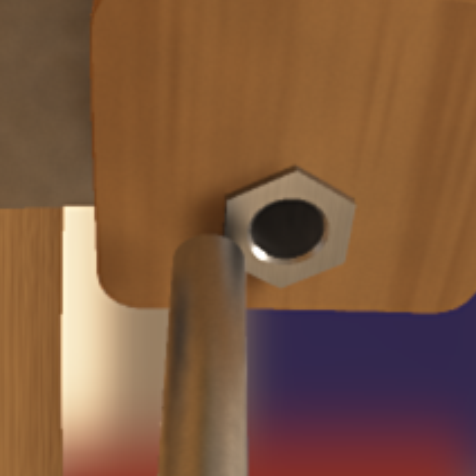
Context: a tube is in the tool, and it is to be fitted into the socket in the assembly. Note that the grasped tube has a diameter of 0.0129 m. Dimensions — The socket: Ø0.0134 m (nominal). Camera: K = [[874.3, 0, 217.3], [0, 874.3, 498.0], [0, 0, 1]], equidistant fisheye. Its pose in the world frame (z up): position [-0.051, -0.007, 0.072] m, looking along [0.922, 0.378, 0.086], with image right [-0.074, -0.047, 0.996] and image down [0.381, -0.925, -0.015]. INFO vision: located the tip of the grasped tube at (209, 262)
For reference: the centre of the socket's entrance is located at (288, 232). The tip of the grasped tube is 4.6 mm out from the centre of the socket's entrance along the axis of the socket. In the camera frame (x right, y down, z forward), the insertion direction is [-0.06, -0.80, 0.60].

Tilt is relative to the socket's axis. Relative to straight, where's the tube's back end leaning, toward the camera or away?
It's leaning away from the camera.

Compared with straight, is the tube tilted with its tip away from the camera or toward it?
It's tilted with its tip toward the camera.
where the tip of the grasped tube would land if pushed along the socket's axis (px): (207, 247)

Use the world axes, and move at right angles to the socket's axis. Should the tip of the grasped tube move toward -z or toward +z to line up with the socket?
+z
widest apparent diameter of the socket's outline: 74 px
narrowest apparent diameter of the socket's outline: 59 px

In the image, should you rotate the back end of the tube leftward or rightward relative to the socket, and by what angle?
Rightward, 4.7°
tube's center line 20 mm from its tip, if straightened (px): (216, 338)

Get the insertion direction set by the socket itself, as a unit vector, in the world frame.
[0.25, 0.97, 0.00]

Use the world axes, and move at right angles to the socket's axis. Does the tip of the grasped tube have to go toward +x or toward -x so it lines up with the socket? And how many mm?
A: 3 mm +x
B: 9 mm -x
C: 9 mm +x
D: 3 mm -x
D

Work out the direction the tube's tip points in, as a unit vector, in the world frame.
[0.20, 0.98, 0.07]
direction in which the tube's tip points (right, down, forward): [0.01, -0.83, 0.56]

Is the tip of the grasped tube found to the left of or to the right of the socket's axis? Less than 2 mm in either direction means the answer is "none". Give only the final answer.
left

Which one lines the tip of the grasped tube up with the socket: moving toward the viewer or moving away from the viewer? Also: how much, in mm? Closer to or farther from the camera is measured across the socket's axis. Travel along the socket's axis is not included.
1 mm toward

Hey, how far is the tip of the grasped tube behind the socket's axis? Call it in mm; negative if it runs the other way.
+1
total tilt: 5.0°
